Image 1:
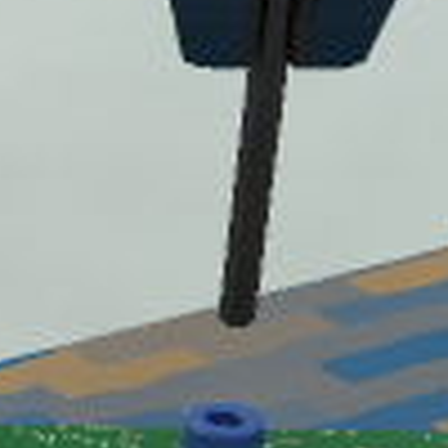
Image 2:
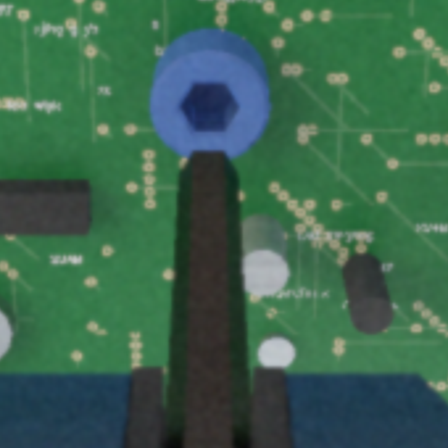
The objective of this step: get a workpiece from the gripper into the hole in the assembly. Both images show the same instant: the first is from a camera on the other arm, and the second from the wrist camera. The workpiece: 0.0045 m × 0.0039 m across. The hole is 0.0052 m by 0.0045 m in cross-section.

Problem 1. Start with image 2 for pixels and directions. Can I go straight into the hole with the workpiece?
Yes. It's lined up and straight, so slide it straight in.
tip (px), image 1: [236, 321]
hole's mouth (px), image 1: [225, 417]
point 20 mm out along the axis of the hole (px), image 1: [242, 269]
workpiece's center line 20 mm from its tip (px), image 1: [255, 164]
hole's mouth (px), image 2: [209, 108]
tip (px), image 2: [208, 172]
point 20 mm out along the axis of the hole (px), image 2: [207, 211]
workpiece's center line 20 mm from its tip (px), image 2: [208, 307]
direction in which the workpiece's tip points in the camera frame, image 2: [0.00, -0.39, 0.92]
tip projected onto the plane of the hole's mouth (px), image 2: [209, 109]
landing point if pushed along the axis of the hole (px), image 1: [225, 417]
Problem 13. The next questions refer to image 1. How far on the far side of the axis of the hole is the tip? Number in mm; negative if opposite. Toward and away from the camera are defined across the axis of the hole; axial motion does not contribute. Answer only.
0.0
